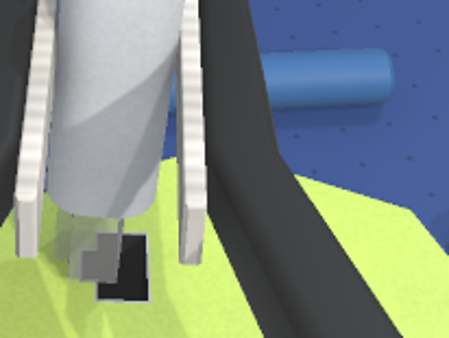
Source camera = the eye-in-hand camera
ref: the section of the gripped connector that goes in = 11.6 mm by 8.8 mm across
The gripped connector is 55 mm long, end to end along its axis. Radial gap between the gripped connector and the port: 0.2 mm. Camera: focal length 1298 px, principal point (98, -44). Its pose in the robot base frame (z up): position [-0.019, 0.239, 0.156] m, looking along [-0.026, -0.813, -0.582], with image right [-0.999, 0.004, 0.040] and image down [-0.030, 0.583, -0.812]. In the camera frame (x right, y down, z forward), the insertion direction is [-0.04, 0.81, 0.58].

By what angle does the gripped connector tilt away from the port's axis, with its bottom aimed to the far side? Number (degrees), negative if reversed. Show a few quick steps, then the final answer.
Bottom at (93, 249)
30 mm back along its center line: (111, 91)
If it were straight, that would be at (102, 87)
The difference has a component of 3.2 px to the near side
At about 5.3 px/mm, that's 3.2 / 5.3 = 0.6 mm
Its tail end leans asin(0.6 / 30) = 1° that way, so its bottom points to the far side
=> 1
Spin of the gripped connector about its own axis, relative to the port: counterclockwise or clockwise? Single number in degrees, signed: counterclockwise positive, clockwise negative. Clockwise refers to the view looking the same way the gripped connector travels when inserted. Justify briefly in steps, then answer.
Across its bottom, its midline runs from (62, 247) to (125, 252)
Matched to the port, that would run from (62, 248) to (125, 251)
So it's rolled about 2° clockwise
=> -2
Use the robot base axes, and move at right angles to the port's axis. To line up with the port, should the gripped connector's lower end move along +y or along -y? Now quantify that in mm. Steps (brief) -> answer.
Move right ≈ 4.1 mm, along [-1.00, 0.06, 0.00]
Move to the far side ≈ -1.3 mm, along [-0.06, -1.00, 0.00]
y: 4.1 × 0.06 + -1.3 × -1.0 = 1.5 mm
=> +y, 1.5 mm
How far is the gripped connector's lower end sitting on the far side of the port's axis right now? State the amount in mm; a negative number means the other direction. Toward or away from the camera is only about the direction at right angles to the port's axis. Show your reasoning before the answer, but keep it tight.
Bottom at (93, 249), port at (122, 266)
Gap along the axis ≈ 1.5 mm
Pushed straight in, it lands at (93, 256)
Its miss has a component of 7.4 px to the far side
Scale that way ≈ 5.54 px/mm
Offset = 7.4 / 5.54 = 1.3 mm
=> 1.3
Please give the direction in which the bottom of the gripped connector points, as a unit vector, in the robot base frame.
[0.04, -0.02, -1.00]
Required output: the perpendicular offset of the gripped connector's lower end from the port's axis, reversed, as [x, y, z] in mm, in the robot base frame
[-4.0, 1.6, 0.0]
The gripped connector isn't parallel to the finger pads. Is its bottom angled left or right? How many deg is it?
left, 3°
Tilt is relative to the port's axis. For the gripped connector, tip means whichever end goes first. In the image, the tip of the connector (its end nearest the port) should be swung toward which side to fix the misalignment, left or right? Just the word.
right
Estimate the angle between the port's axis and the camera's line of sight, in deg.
41°
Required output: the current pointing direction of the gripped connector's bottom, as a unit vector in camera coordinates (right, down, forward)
[-0.08, 0.80, 0.60]
